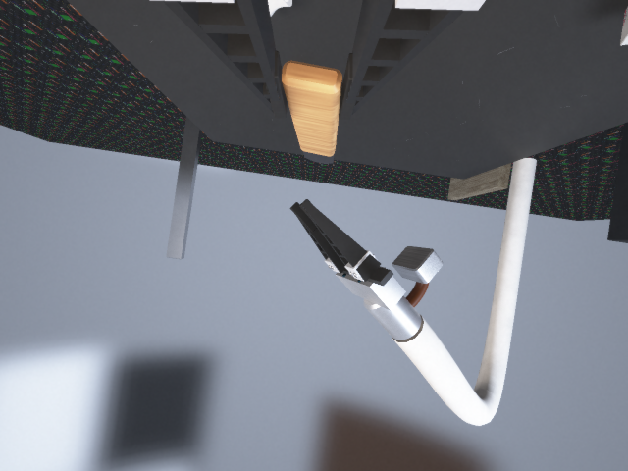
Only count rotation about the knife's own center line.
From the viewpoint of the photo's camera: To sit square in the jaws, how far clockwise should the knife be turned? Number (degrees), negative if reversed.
-11
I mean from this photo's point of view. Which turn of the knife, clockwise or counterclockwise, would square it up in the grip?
Counterclockwise
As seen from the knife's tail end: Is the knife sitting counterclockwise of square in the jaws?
No
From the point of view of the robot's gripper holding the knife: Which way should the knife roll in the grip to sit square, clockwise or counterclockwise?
Counterclockwise
